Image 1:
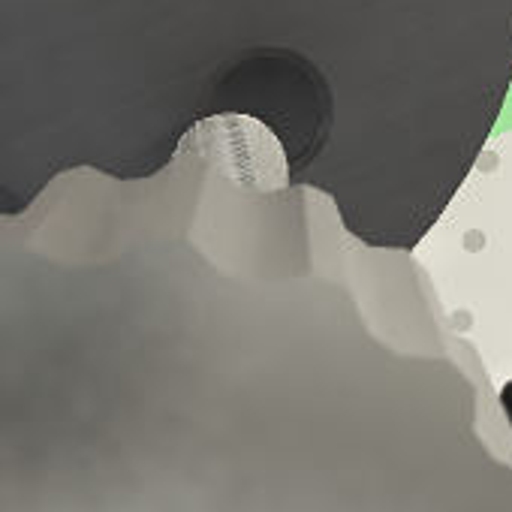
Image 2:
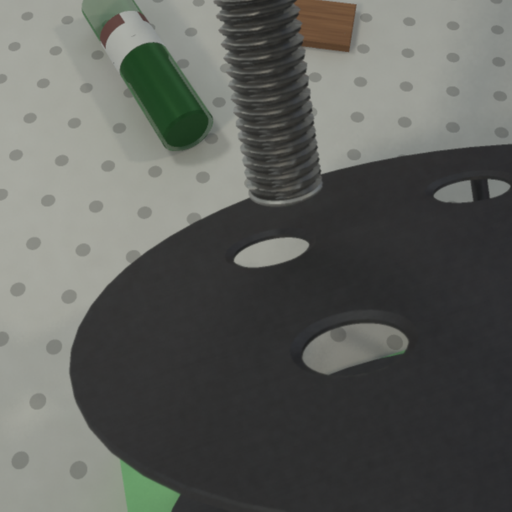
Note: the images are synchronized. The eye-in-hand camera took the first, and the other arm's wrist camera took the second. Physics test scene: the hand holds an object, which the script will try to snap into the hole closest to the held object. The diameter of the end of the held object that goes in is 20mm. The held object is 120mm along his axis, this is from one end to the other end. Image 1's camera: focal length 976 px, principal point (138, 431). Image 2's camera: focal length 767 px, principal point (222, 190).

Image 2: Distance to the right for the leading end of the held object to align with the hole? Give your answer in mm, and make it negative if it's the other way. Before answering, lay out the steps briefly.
Tip at (285, 190), hole at (270, 246)
Gap along the axis ≈ 12.8 mm
Pushed straight in, it lands at (295, 235)
Its miss has a component of 27.2 px to the right
Scale that way ≈ 3.83 px/mm
Offset = 27.2 / 3.83 = 7.1 mm
Answer: -7.1
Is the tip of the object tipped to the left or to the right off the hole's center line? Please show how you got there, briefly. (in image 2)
Tip at (285, 190)
30 mm back along its center line: (268, 80)
If it were straight, that would be at (261, 78)
The difference has a component of 6.5 px to the right
At about 4.09 px/mm, that's 6.5 / 4.09 = 1.6 mm
Its rear end leans asin(1.6 / 30) = 3° that way, so its tip points to the left
Answer: Left
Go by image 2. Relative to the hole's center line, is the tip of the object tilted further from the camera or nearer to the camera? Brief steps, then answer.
If it were straight, the object would be seen about 72° from end-on
It's seen about 65° from end-on
Its rear end leans 72 - 65 = 7° nearer to the camera, so its tip points further from the camera
Answer: Further
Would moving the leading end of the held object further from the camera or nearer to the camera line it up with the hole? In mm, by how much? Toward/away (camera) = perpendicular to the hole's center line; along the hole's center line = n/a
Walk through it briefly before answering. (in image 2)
Image 2: tip at (285, 190), hole at (270, 246)
Image 1: tip at (229, 171), hole at (263, 118)
Let g be the gap along the axis, d the offset away from image 2's camera, and s the offset to the right in image 2
s ≈ 7.1 mm
In image 2 it looks 13.2 mm out along the axis: 0.93 g + 0.37 d - 0.01 s = 13.2
In image 1 it looks 7.1 mm out along the axis: 0.29 g + 0.95 d - 0.04 s = 7.1
Solving: g = 12.7 mm, d = 3.9 mm
Answer: 3.9 mm nearer
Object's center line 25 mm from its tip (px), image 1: (221, 210)
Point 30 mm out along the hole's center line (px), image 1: (275, 177)
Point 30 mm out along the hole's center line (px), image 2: (244, 137)
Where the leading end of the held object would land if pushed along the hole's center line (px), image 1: (227, 146)
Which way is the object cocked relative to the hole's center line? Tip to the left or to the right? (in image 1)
Right
